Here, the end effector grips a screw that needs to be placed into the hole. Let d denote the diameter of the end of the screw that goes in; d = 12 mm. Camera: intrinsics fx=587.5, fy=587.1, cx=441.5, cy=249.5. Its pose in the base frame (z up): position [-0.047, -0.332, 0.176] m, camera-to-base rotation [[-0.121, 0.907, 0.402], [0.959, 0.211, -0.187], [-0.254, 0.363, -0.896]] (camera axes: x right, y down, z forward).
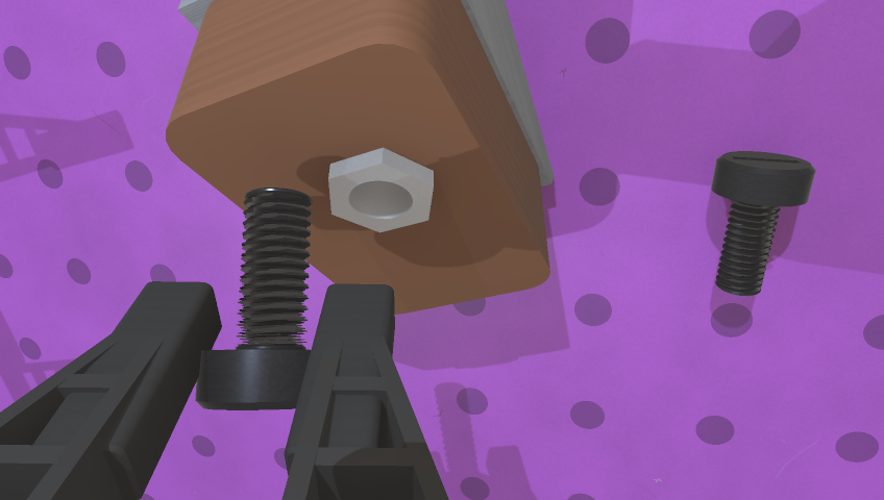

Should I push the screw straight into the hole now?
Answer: No. Swing the screw's back end 5.0° left and 19.7° towards the camera, pivoting on its tip. Shift the screw 19 mm right and 5 mm away from the camera. Then push it straight in.
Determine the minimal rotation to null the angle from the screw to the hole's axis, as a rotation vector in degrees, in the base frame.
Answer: [3, -20, 5]
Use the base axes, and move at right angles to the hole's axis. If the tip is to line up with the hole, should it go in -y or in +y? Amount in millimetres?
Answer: 16 mm +y
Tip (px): (279, 196)
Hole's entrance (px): (380, 200)
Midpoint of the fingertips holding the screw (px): (273, 307)
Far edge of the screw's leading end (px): (279, 205)
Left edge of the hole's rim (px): (348, 196)
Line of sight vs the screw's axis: 73.8°
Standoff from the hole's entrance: 6 mm
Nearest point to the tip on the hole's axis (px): (379, 224)
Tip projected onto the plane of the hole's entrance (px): (283, 172)
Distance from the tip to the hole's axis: 19 mm
